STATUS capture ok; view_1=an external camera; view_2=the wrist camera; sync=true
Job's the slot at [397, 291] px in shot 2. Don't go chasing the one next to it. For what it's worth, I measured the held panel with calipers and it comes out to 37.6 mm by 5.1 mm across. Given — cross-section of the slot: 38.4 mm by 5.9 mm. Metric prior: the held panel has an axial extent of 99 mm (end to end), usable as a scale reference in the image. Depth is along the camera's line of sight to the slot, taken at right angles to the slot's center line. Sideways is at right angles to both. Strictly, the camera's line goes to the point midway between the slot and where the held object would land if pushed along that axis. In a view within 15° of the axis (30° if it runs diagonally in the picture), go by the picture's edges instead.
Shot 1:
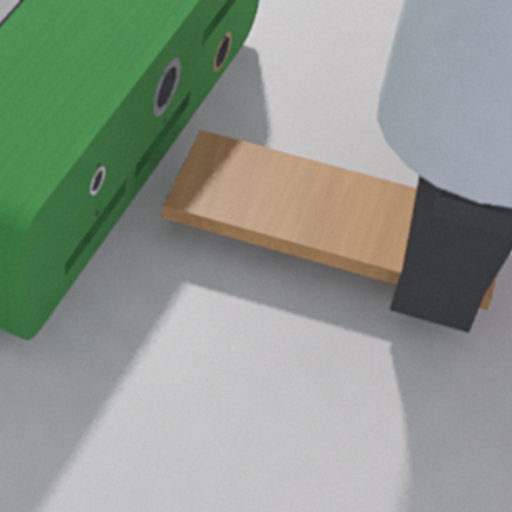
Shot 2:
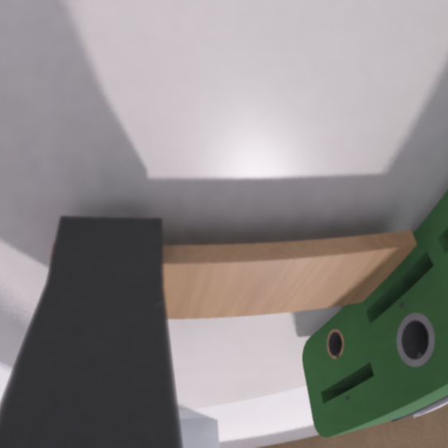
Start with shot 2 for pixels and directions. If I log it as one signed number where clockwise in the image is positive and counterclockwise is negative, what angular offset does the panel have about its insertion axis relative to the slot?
4°

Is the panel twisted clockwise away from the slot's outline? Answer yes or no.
Yes

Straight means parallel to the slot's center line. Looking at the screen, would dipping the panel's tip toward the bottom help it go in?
Yes

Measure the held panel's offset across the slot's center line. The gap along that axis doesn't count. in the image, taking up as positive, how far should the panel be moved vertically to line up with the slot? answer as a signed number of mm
-7 mm

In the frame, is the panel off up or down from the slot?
up

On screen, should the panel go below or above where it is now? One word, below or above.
below

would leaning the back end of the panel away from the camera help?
no

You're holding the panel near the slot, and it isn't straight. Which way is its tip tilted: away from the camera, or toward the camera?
toward

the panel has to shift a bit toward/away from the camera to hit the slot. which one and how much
away, 6 mm

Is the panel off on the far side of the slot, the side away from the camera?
No

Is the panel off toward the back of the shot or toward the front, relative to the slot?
Toward the front
